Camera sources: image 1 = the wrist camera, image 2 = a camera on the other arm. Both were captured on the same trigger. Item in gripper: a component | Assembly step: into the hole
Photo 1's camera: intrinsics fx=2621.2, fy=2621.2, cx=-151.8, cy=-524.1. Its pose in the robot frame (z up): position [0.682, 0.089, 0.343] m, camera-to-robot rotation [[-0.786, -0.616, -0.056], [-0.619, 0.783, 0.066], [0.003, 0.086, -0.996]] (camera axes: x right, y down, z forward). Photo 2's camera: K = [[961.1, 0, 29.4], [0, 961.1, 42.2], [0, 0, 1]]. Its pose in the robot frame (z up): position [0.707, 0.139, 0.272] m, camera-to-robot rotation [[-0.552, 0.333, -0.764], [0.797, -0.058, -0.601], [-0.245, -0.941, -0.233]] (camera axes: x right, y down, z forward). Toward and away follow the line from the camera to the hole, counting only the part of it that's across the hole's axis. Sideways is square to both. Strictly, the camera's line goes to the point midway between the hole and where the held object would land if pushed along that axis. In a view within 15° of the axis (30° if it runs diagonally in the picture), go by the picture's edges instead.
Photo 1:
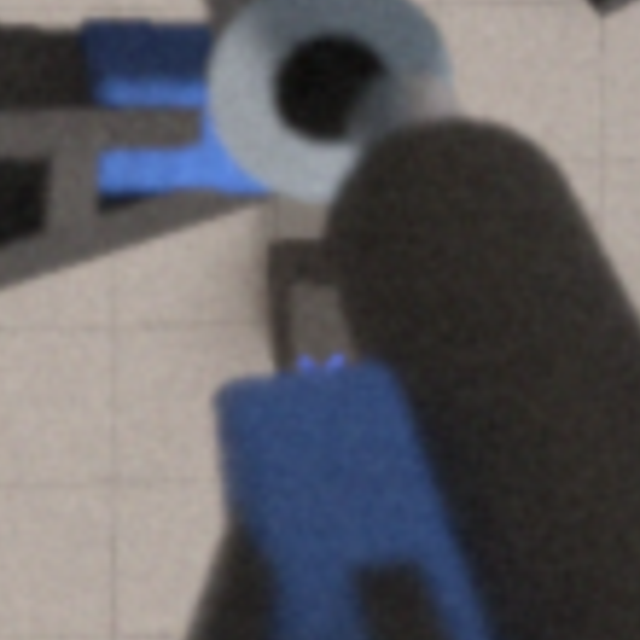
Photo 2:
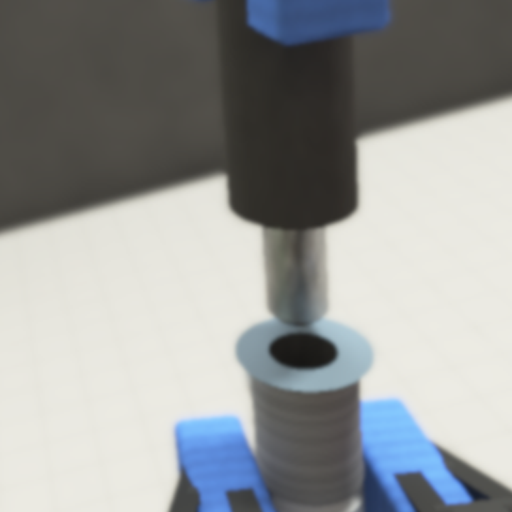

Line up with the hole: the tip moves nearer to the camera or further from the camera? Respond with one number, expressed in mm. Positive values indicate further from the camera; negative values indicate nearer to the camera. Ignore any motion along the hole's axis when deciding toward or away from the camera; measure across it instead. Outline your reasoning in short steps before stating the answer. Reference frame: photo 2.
Photo 2: tip at (297, 314), hole at (303, 351)
Photo 1: tip at (402, 117), hole at (330, 89)
Let g be the gap along the axis, d the offset away from photo 2's camera, and s the offset to the right in photo 2
s ≈ -0.3 mm
In photo 2 it looks 3.1 mm out along the axis: 0.84 g + 0.54 d = 3.1
In photo 1 it looks 2.7 mm across the axis (right is positive): 0.78 d - 0.63 s = 2.7
Solving: g = 1.6 mm, d = 3.2 mm
Answer: -3.2
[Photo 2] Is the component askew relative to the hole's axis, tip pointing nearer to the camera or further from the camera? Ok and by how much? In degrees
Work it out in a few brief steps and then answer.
Tip at (297, 314)
20 mm back along its center line: (287, 103)
If it were straight, that would be at (286, 103)
The difference has a component of 0.5 px nearer to the camera
At about 3.8 px/mm, that's 0.5 / 3.8 = 0.1 mm
Its tail end leans asin(0.1 / 20) = 0° that way
Answer: 0°
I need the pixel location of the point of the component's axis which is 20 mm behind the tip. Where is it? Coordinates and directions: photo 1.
(499, 348)
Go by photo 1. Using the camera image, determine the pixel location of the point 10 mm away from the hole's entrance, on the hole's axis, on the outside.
(369, 190)
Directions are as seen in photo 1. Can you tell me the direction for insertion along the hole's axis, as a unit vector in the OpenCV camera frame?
[0.01, -0.22, 0.98]
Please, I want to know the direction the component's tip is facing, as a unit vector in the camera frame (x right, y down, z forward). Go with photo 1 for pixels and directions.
[0.01, -0.22, 0.98]
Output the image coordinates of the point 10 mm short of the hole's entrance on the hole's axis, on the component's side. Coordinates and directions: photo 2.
(297, 246)
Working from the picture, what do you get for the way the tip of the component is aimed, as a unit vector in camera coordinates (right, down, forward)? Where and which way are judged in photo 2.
[0.11, 0.96, 0.25]
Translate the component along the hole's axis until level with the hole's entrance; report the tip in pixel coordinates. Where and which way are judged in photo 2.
(298, 331)
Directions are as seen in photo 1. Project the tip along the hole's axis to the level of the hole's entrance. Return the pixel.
(396, 102)
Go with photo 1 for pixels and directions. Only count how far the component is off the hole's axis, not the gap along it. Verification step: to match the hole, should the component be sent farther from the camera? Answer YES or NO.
NO
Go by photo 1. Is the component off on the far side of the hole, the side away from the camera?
Yes
